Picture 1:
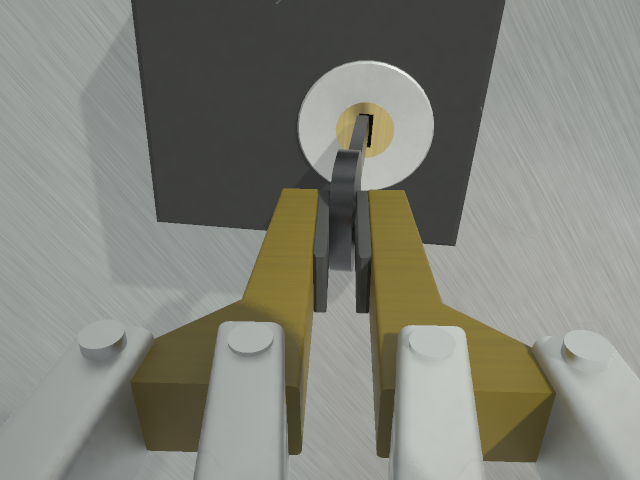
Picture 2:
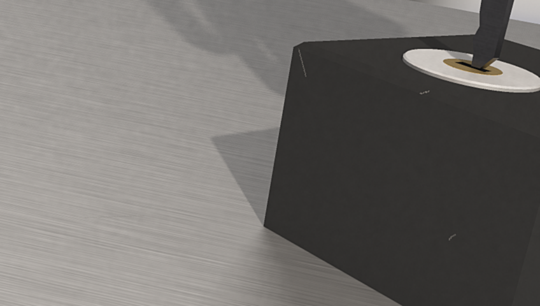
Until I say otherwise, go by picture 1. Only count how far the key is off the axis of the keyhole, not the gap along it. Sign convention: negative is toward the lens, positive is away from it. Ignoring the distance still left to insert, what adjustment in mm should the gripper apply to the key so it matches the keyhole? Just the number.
1.1
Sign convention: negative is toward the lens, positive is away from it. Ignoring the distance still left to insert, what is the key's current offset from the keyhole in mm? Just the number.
-1.1
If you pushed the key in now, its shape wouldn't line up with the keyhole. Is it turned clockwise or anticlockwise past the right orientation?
It's turned anticlockwise past it.
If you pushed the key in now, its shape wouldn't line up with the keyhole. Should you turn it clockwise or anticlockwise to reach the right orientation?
Turn it clockwise.
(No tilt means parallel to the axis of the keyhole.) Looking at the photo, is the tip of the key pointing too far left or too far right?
It's pointing too far right.
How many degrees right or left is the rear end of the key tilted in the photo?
3° left.
